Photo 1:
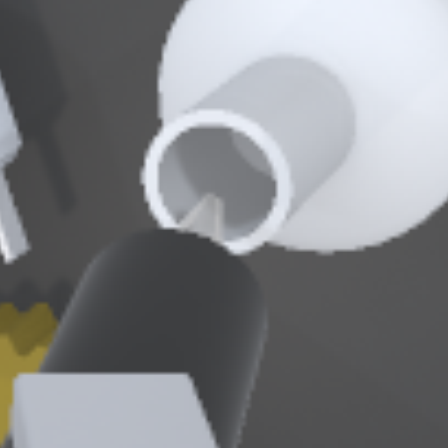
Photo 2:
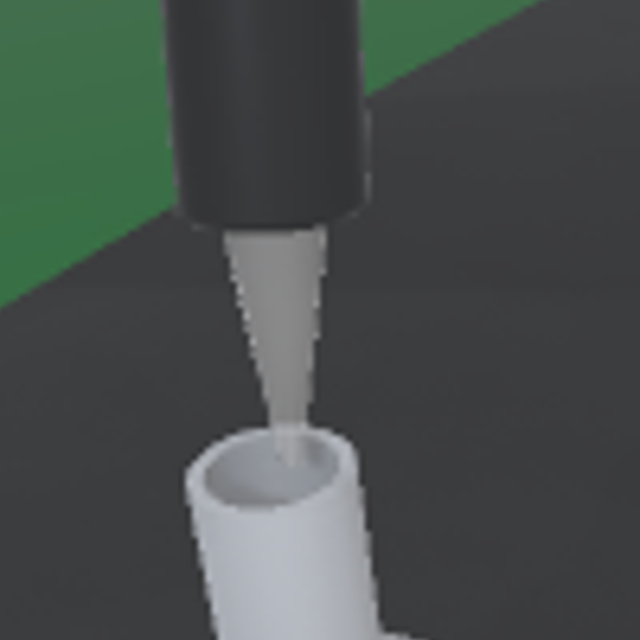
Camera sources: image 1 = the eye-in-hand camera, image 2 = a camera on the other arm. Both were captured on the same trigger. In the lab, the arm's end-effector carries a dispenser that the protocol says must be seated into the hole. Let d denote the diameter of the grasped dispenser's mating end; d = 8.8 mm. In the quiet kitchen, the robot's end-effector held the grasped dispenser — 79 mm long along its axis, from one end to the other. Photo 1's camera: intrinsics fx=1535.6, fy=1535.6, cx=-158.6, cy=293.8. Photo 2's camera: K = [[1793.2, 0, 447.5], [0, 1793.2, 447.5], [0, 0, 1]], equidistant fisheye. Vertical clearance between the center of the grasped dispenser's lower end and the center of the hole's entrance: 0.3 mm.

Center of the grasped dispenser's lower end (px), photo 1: (211, 202)
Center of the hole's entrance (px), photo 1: (215, 183)
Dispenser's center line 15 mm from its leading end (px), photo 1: (185, 273)
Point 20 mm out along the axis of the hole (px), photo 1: (135, 252)
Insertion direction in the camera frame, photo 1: [0.53, -0.35, 0.78]
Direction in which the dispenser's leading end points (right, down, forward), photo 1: [0.35, -0.46, 0.81]
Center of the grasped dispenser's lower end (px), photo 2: (292, 463)
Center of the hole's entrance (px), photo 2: (271, 470)
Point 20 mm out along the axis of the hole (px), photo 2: (235, 256)
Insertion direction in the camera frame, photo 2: [0.09, 0.85, 0.52]
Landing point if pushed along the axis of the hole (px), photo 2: (292, 466)
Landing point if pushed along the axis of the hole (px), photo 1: (212, 201)
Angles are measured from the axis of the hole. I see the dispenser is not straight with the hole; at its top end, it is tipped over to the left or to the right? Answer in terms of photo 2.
It is tipped to the right.
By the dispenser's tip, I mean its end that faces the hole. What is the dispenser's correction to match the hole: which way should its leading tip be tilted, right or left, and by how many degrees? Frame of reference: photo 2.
Right, 5 degrees
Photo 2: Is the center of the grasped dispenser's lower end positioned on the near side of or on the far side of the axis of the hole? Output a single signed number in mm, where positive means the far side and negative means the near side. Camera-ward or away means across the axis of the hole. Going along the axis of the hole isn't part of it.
0.0
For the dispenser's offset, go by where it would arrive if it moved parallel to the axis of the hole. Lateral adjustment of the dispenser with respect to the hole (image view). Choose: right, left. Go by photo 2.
Left
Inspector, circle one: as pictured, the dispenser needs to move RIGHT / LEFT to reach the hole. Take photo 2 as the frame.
Left
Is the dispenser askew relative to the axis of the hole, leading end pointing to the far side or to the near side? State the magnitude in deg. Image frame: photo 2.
11 degrees to the near side
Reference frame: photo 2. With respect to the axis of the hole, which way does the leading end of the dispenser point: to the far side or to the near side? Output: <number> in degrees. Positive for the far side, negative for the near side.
-11
